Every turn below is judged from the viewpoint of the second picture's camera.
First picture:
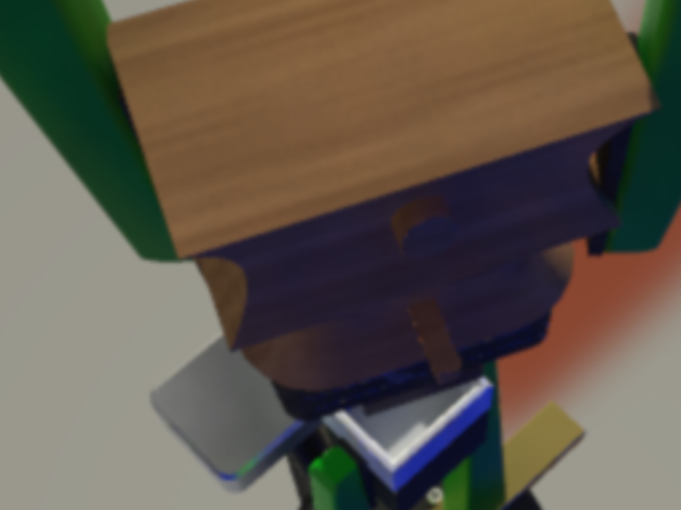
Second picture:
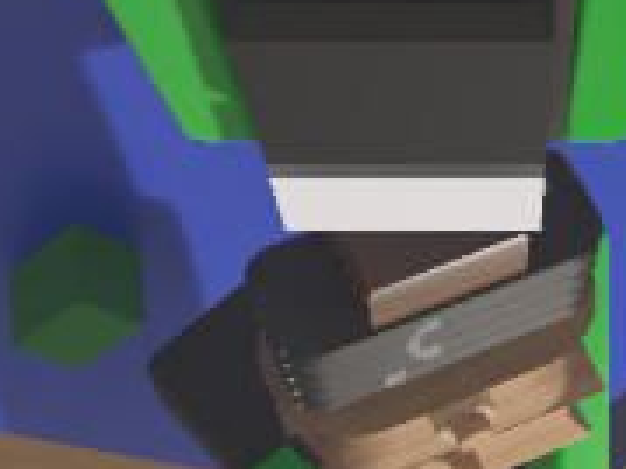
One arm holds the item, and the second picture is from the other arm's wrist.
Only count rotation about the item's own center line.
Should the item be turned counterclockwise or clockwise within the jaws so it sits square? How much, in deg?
counterclockwise, 19°
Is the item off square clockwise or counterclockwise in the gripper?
clockwise
